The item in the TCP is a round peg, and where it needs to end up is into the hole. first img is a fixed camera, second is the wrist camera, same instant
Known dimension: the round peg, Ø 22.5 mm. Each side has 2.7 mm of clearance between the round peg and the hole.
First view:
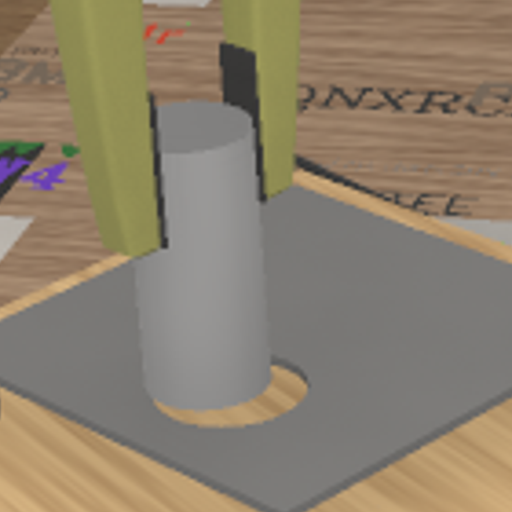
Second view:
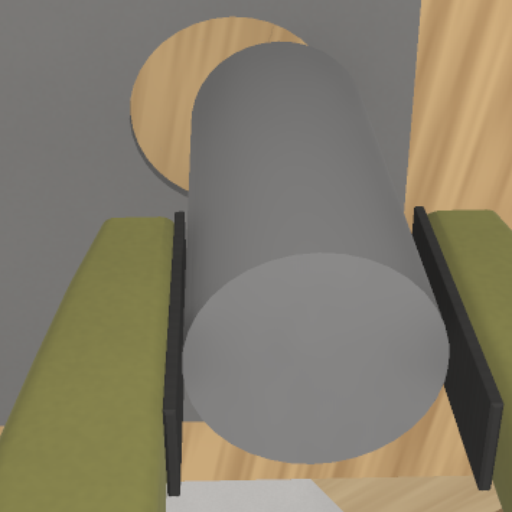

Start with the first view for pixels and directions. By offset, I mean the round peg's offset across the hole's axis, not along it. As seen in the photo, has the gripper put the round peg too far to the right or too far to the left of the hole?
It has put it too far to the left.

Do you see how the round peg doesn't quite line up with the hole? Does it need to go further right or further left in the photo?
It needs to go further right.

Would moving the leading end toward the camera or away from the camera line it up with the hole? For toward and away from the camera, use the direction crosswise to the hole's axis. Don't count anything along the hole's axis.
Away

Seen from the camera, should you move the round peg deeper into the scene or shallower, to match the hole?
Deeper

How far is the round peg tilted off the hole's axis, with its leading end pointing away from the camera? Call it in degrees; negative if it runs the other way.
0
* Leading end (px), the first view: (208, 379)
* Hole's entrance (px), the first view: (230, 388)
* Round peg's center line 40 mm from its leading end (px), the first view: (191, 171)
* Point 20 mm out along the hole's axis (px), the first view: (222, 286)
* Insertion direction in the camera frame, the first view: [0.08, 0.95, 0.29]
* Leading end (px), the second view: (277, 123)
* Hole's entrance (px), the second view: (233, 116)
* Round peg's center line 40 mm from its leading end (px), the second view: (306, 306)
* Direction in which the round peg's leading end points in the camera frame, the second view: [0.00, -0.46, 0.89]
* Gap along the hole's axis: 0.43 cm
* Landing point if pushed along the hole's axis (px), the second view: (275, 109)
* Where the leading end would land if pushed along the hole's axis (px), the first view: (210, 401)
